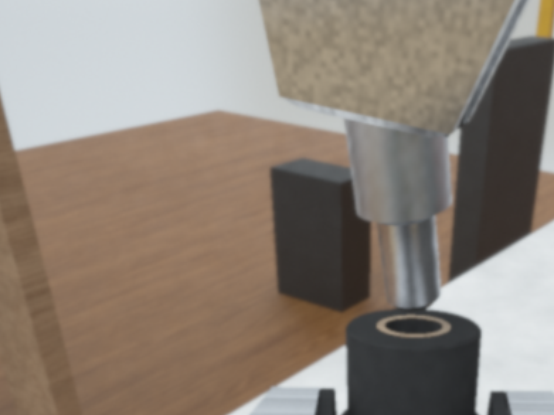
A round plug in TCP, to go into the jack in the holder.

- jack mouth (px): [413, 326]
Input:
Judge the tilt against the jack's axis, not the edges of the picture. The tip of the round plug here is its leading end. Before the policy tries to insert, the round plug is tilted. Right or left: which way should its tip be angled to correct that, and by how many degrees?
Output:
Left, 7 degrees
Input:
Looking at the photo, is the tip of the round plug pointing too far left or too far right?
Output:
It's pointing too far right.
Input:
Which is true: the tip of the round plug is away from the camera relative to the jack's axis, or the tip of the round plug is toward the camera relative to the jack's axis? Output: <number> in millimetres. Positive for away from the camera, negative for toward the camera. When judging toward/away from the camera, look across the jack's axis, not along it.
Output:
0.0
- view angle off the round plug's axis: 66°
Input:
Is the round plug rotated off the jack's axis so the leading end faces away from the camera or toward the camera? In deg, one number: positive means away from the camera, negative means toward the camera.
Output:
+10
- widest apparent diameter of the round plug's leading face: 38 px
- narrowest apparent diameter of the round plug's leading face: 16 px
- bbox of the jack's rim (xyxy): [384, 317, 443, 334]
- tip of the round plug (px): [414, 303]
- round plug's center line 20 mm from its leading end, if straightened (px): [418, 152]
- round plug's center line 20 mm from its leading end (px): [399, 158]
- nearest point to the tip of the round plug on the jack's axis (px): [414, 303]
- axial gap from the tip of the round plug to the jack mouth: 3.4 mm
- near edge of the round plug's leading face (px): [414, 311]
